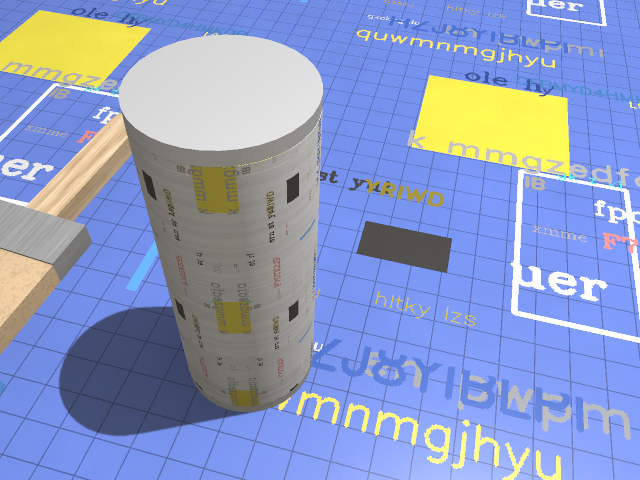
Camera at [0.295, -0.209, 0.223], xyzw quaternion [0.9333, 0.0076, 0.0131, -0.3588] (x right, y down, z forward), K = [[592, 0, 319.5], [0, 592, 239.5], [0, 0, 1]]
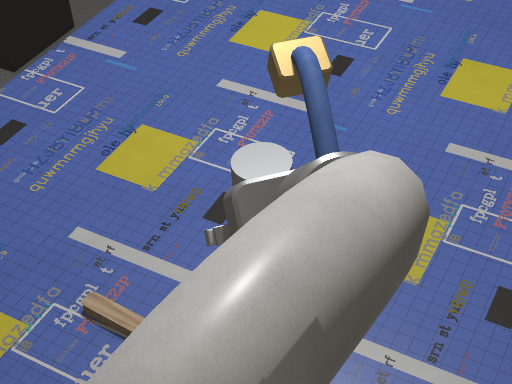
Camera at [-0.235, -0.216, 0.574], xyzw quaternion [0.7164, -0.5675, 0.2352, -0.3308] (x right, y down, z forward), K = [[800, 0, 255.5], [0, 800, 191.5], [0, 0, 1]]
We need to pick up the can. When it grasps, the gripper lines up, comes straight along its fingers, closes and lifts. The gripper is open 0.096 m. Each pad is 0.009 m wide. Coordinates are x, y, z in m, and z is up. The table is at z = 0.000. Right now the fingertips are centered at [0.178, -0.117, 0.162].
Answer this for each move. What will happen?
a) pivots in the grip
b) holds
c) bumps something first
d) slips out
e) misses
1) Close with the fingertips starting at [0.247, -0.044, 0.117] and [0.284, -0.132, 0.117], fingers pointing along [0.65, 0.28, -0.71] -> b
